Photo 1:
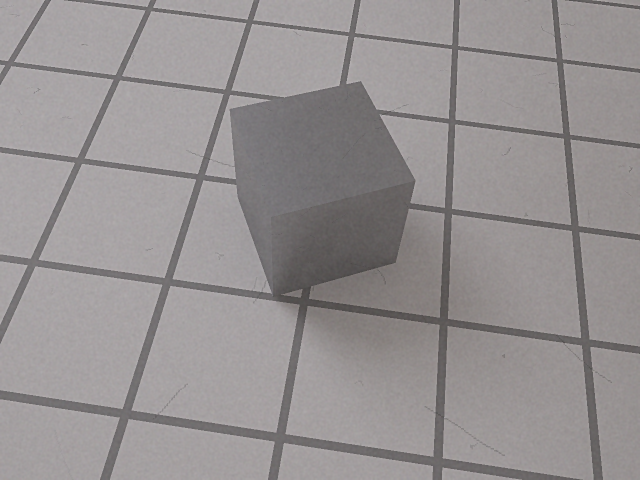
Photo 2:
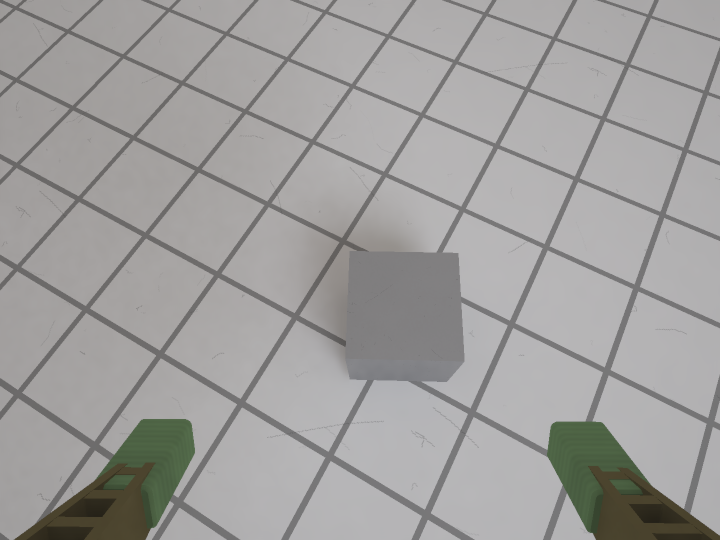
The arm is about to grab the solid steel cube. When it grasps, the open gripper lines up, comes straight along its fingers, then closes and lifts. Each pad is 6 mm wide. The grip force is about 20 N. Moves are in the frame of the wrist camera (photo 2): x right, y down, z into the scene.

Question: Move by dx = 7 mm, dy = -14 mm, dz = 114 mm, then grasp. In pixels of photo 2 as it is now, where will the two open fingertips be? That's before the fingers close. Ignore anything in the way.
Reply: (302, 314) and (461, 314)

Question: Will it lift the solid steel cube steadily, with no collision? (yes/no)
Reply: yes
